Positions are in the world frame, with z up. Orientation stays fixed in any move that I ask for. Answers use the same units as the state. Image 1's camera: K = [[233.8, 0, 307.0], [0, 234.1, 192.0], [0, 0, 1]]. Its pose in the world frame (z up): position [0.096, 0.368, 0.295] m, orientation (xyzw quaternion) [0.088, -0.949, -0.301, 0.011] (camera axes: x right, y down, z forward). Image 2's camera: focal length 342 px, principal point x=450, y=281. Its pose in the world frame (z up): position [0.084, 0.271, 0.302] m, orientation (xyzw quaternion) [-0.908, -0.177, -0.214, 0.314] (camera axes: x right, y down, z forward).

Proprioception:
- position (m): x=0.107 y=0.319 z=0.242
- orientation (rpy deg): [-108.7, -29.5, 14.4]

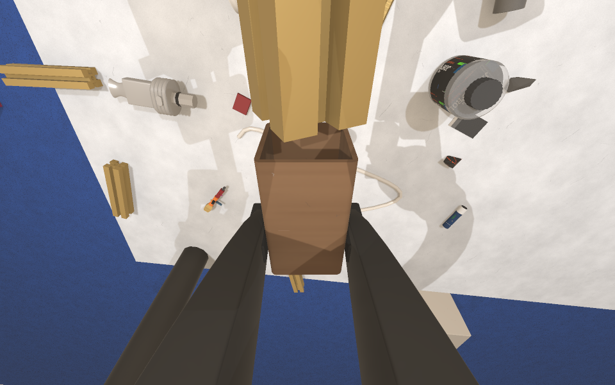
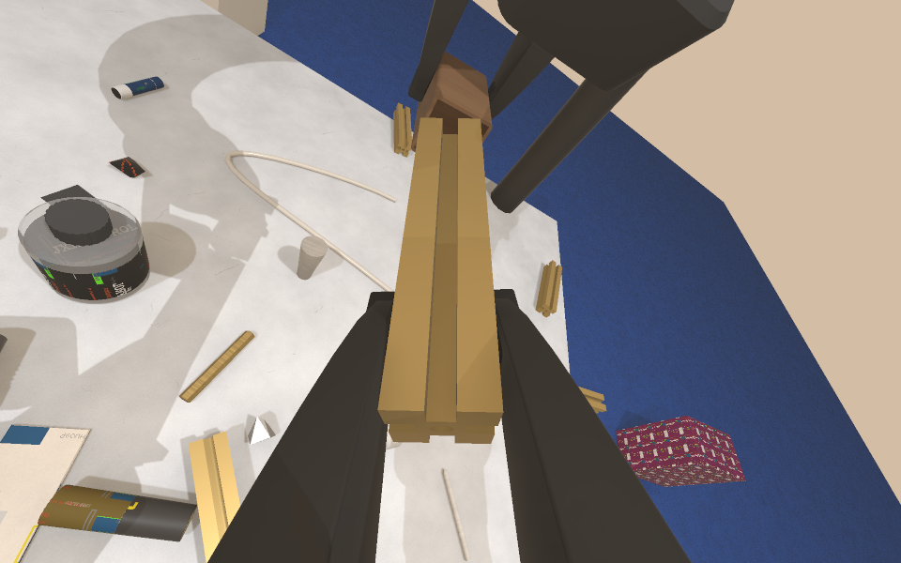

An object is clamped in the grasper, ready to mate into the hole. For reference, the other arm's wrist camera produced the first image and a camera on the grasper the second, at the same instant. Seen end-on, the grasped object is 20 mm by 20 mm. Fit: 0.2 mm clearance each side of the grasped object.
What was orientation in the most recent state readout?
[-108.7, -29.5, 14.4]
